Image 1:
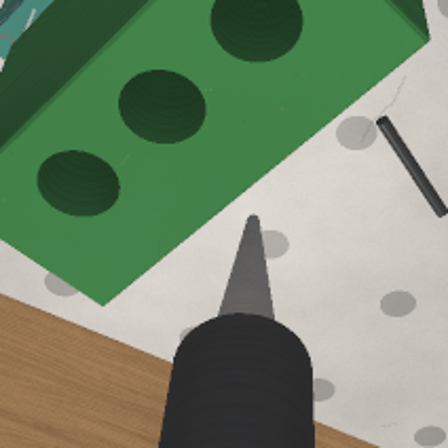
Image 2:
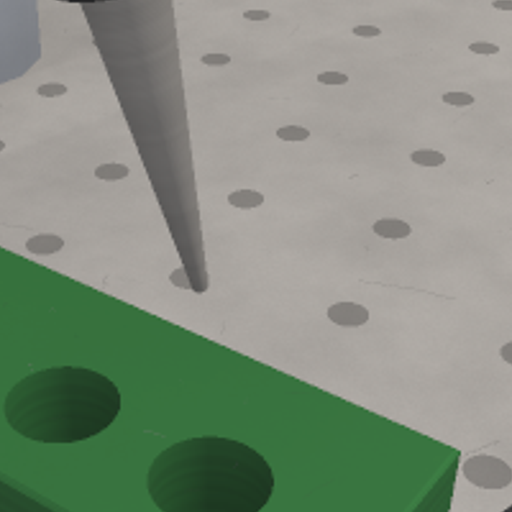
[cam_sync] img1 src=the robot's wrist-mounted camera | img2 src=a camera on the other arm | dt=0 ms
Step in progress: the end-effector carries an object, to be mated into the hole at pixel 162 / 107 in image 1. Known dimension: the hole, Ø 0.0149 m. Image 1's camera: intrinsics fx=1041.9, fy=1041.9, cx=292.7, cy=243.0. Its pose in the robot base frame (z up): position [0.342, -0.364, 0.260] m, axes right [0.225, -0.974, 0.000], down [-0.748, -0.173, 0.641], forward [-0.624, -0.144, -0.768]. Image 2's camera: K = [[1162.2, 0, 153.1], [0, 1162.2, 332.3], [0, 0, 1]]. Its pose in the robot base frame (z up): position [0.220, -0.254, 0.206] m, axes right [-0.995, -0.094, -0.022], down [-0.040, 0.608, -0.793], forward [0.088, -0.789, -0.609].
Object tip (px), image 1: (253, 220)
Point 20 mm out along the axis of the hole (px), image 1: (149, 177)
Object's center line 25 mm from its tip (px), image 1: (248, 291)
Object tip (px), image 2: (200, 287)
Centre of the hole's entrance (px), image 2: (62, 403)
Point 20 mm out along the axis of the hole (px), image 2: (50, 273)
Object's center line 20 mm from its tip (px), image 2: (168, 163)
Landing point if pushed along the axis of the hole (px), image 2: (200, 317)
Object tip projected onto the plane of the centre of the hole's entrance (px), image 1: (254, 202)
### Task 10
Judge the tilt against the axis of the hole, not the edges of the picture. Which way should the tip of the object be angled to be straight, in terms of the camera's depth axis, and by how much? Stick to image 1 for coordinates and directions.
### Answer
Toward the camera, 11.7°
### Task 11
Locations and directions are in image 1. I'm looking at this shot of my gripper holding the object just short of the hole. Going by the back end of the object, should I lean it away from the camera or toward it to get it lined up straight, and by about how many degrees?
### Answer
Away from the camera, 11.7°
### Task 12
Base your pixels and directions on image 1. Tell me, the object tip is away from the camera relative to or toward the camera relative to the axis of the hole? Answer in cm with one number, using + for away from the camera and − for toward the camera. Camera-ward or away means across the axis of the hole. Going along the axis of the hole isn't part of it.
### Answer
1.8
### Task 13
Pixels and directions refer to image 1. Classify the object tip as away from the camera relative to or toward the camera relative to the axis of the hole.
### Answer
Away
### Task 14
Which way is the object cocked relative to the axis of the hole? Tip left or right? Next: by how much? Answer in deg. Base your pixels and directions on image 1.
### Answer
1.5° right
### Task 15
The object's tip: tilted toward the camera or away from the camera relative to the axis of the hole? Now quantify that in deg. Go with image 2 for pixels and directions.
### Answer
1.0° away
